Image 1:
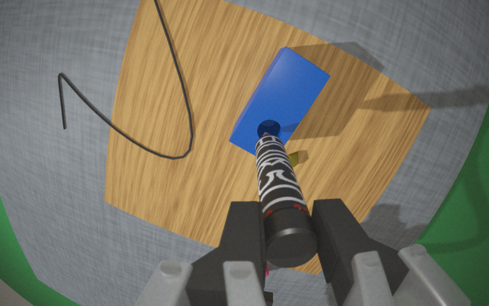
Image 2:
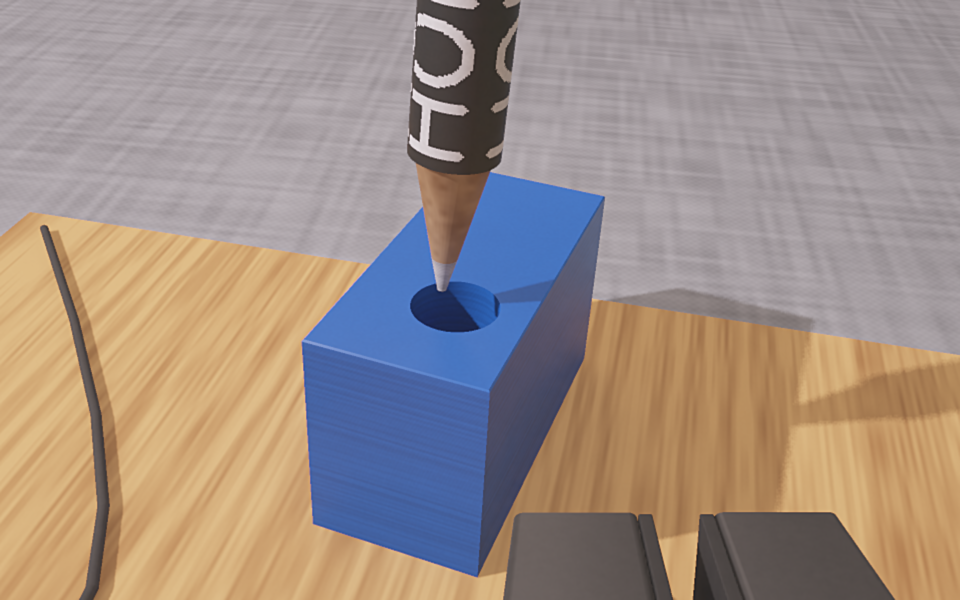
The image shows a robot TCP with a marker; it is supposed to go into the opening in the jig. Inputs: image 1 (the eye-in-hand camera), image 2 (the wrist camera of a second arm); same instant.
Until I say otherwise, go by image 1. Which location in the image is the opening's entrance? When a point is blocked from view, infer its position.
[269, 131]

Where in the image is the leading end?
[265, 133]

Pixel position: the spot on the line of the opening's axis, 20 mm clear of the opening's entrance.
[270, 141]

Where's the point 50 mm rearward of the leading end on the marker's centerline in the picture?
[272, 162]

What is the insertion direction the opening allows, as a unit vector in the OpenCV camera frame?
[0.07, -0.40, 0.92]

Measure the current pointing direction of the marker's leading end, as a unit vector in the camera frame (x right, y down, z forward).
[0.01, -0.38, 0.92]

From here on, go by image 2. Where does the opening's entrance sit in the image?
[455, 306]

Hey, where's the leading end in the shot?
[441, 288]

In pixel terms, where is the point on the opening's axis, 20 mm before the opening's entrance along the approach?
[458, 218]

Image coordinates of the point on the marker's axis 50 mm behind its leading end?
[464, 42]

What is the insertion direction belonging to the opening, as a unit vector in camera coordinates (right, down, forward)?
[-0.05, 0.83, 0.56]

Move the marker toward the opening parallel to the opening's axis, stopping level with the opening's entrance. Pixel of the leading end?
[441, 306]

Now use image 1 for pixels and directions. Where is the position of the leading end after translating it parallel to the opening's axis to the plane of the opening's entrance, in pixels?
[265, 131]

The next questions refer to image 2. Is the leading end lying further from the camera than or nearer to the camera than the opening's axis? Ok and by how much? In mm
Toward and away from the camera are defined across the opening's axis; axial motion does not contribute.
Nearer, 0.4 mm

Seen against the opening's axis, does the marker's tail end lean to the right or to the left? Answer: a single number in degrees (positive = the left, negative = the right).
-3

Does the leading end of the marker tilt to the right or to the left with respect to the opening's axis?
Left

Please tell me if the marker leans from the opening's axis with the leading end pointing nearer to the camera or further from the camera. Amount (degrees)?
Nearer, 1 deg

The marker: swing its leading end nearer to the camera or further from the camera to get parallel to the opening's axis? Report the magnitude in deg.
Further, 1 deg

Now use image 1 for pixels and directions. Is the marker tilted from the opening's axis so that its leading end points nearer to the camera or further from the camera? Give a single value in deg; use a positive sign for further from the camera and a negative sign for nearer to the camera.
1
